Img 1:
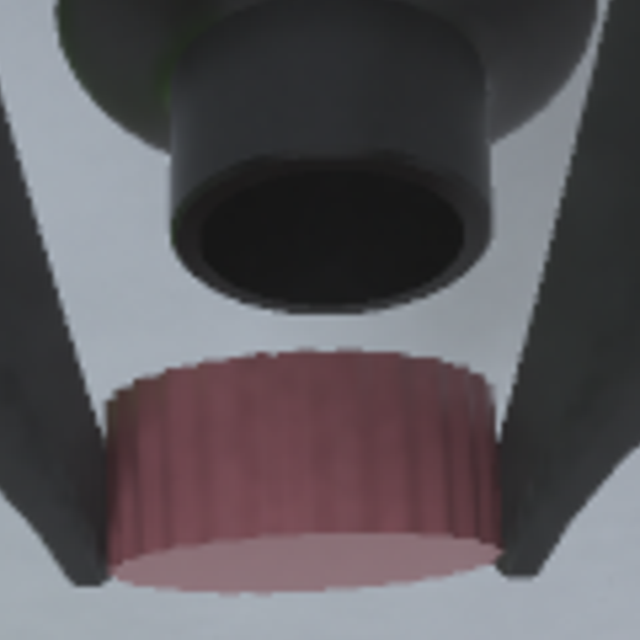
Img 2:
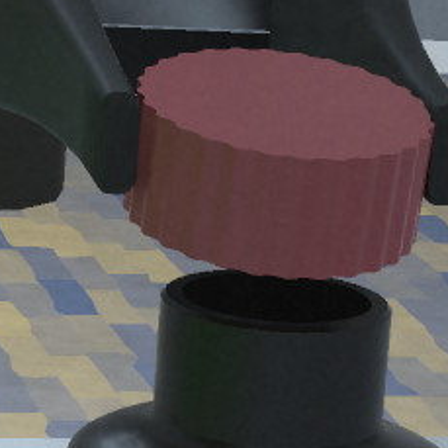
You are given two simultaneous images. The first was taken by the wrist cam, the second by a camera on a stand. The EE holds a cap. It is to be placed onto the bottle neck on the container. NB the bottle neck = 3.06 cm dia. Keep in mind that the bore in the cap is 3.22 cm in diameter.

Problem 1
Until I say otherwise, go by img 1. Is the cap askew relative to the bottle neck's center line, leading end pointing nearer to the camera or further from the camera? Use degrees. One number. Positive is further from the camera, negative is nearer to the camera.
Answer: -9.9
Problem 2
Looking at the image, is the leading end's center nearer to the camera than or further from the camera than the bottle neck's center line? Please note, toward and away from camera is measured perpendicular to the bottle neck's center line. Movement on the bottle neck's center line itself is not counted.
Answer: Further
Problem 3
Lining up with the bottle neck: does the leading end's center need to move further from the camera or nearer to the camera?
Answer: Nearer
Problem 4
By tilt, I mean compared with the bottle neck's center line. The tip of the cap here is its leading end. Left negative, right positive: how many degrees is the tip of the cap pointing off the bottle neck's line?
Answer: -1.7°
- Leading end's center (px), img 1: [298, 404]
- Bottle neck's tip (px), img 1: [331, 243]
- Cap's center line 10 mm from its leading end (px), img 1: [304, 506]
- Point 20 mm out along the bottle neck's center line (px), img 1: [337, 440]
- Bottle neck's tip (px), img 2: [276, 297]
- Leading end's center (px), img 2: [269, 217]
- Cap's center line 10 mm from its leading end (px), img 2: [279, 145]
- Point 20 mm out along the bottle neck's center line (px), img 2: [288, 148]
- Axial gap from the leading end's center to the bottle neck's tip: 12.7 mm
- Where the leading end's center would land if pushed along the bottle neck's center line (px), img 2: [261, 313]
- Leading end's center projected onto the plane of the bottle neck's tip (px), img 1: [296, 287]
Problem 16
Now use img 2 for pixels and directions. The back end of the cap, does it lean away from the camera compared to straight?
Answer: No
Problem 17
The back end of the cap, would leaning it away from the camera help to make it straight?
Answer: Yes
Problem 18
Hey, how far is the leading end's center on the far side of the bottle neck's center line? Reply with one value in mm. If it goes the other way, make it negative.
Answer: -8.9
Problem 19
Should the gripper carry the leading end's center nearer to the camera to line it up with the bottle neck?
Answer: No
